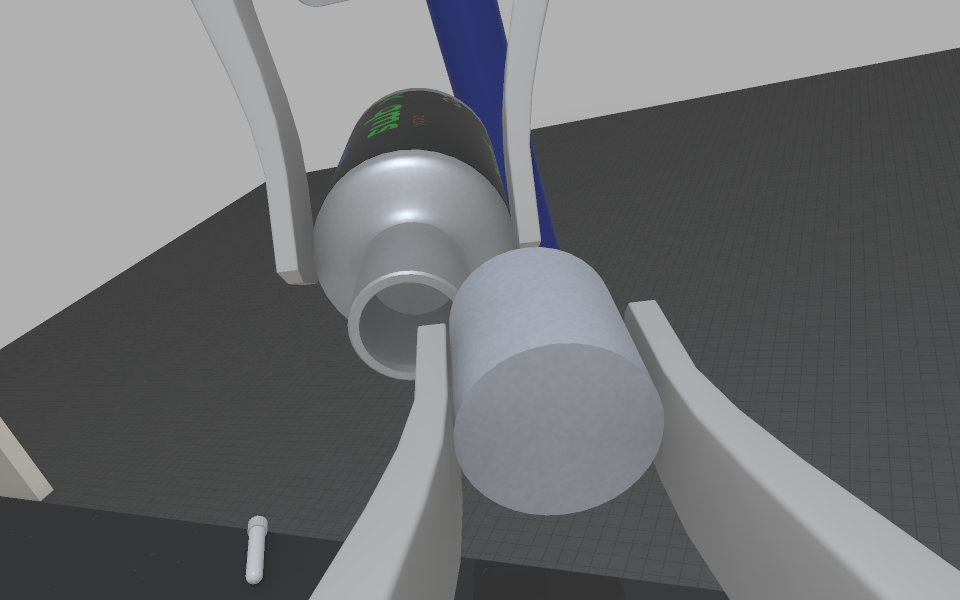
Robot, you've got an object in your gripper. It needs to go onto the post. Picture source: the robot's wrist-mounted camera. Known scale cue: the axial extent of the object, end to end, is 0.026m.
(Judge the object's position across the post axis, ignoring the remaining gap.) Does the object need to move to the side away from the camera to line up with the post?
Yes

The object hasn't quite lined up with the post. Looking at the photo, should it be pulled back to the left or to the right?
It should be pulled back to the left.

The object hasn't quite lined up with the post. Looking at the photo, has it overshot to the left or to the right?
It has overshot to the right.
